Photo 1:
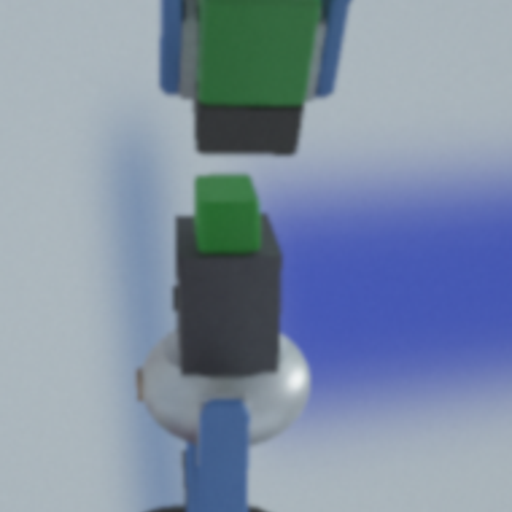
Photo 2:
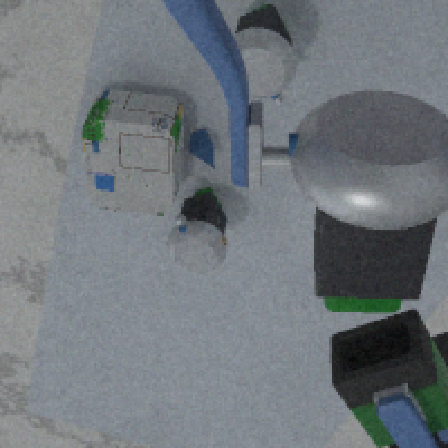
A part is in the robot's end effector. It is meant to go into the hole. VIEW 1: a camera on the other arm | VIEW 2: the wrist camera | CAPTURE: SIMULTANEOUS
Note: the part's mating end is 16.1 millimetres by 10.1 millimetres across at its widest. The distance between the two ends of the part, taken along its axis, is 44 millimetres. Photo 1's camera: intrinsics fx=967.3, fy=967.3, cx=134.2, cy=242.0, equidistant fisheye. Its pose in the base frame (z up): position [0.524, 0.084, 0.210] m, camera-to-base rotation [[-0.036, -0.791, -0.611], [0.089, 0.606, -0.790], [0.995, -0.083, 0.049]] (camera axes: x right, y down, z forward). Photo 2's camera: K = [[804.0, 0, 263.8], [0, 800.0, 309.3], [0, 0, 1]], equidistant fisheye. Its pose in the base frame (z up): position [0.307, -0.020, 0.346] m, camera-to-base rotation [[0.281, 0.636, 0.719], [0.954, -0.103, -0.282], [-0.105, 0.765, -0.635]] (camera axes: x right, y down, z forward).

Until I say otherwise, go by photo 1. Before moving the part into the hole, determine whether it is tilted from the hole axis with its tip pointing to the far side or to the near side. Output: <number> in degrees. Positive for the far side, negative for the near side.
27
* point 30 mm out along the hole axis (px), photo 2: [318, 257]
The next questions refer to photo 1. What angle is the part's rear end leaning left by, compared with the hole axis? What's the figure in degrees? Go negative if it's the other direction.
-6
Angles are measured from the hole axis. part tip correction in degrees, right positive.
6
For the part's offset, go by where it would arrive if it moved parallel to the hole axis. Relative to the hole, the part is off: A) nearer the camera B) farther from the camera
A
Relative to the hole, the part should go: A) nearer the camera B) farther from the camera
B
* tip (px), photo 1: [225, 187]
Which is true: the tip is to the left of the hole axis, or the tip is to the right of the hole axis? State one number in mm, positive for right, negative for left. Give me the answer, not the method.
-1.3
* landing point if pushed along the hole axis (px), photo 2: [386, 336]
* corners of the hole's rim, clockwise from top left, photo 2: [340, 339], [406, 318], [411, 353], [341, 374]
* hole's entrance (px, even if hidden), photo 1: [241, 110]
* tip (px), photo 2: [361, 295]
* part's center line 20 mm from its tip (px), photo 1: [225, 296]
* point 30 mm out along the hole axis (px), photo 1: [228, 235]
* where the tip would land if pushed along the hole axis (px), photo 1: [232, 121]
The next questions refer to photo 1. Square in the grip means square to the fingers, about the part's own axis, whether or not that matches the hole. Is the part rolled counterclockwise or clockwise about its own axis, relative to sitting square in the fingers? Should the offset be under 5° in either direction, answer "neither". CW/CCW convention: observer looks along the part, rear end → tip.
neither
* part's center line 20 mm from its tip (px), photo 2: [371, 226]
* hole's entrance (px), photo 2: [374, 346]
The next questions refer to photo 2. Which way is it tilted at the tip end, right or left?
left
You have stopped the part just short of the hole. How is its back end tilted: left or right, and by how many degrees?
Right, 25°
